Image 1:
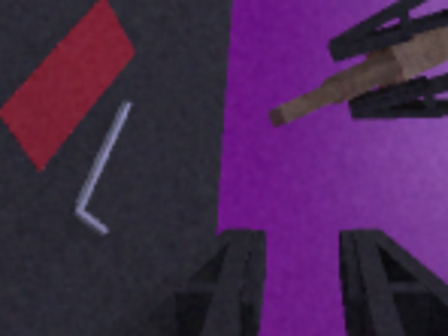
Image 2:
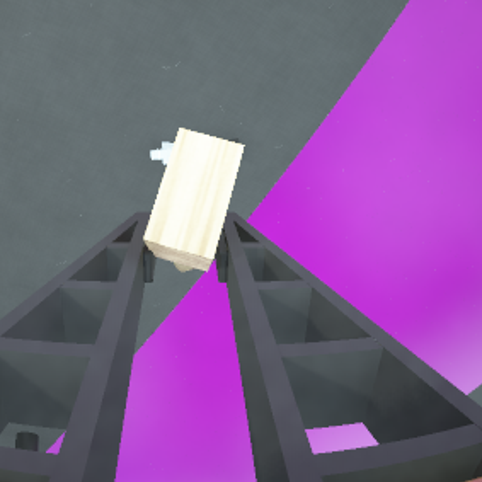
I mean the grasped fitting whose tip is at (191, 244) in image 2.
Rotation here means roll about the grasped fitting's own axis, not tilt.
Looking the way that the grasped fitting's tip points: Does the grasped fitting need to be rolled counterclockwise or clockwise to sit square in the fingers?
Counterclockwise

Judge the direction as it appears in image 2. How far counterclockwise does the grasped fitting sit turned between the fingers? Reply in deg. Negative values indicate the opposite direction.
-16

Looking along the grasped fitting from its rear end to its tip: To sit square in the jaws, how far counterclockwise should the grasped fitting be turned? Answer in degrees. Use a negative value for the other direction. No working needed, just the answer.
16

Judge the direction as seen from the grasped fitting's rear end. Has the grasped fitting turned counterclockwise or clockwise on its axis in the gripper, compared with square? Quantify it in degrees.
Clockwise, 16 degrees
